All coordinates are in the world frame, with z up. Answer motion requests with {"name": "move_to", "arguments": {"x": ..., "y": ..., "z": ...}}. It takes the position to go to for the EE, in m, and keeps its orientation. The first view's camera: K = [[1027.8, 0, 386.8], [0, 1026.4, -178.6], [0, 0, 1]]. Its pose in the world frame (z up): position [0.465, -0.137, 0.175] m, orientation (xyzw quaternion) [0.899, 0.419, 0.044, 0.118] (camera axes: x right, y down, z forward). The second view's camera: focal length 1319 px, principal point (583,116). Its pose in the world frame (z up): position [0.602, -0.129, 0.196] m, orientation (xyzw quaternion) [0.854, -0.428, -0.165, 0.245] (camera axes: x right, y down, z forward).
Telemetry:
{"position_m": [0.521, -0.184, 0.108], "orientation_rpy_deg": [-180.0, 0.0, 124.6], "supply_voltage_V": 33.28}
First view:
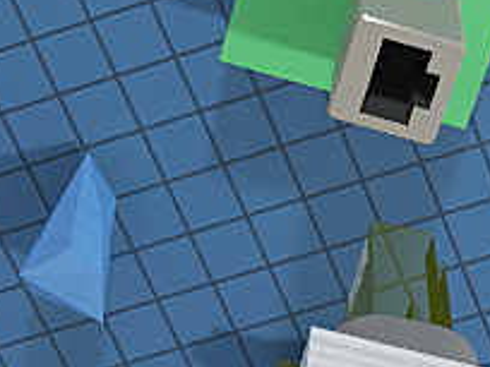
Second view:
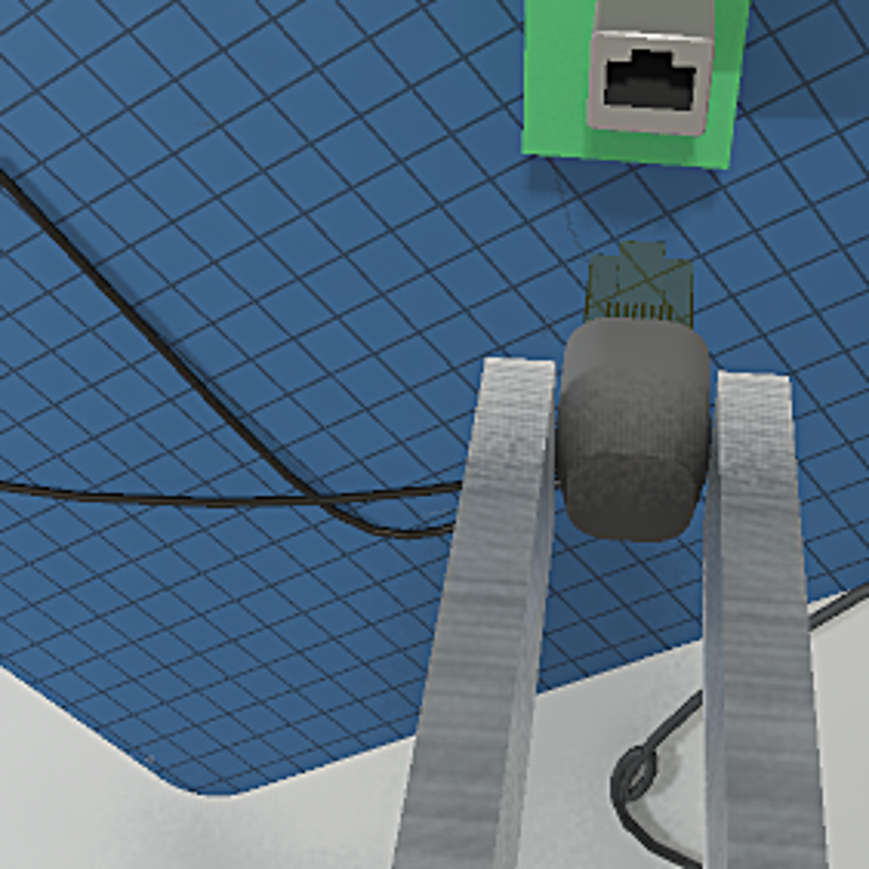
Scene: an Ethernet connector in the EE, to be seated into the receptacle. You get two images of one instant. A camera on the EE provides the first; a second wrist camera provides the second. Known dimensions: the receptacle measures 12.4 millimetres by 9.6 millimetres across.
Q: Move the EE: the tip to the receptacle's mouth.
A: {"name": "move_to", "arguments": {"x": 0.521, "y": -0.184, "z": 0.068}}
